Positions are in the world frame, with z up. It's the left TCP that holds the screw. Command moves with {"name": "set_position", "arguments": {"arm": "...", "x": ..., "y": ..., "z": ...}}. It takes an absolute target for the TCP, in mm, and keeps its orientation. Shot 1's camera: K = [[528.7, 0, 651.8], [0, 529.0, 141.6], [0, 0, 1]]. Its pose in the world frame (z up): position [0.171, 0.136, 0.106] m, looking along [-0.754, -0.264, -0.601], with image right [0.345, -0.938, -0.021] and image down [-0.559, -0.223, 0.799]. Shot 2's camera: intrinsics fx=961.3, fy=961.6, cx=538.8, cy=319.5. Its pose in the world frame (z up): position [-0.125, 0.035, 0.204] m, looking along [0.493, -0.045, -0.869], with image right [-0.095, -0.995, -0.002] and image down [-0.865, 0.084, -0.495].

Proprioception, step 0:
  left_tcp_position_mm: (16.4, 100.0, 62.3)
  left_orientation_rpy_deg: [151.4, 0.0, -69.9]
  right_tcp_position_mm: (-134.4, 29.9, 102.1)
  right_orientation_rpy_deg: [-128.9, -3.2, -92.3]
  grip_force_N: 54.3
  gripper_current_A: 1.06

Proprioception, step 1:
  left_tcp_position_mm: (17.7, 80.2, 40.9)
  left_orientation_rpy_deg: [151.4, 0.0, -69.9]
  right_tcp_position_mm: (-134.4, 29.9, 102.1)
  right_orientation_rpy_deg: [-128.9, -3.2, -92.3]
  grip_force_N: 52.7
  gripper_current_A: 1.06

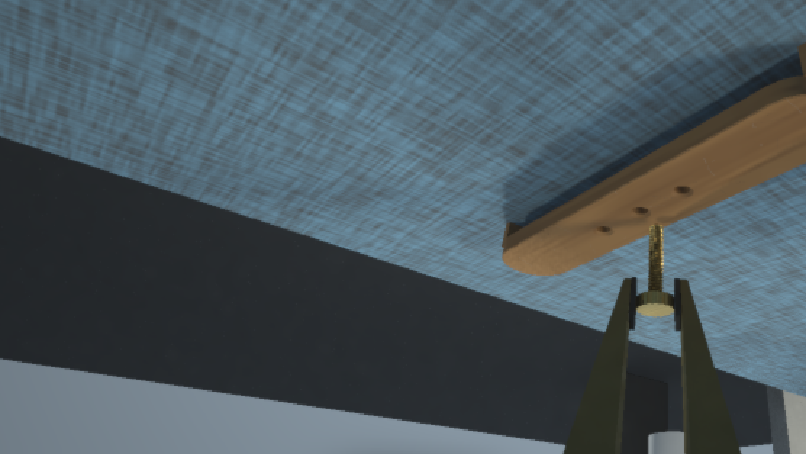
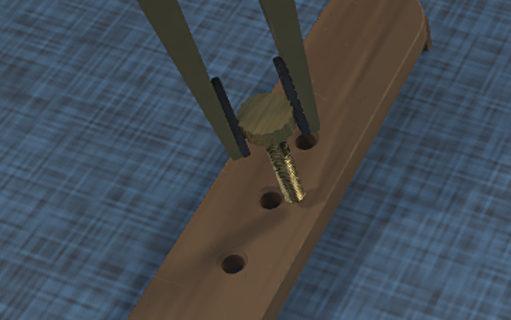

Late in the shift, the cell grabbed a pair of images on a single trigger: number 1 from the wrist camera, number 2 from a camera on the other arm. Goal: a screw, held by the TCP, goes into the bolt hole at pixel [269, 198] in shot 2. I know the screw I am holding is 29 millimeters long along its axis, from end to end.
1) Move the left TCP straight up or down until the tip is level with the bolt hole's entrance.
{"name": "set_position", "arguments": {"arm": "left", "x": 17.7, "y": 80.2, "z": 37.9}}

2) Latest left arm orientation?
[151.4, 0.0, -69.9]

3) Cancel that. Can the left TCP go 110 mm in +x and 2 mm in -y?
{"name": "set_position", "arguments": {"arm": "left", "x": 127.7, "y": 78.2, "z": 40.9}}
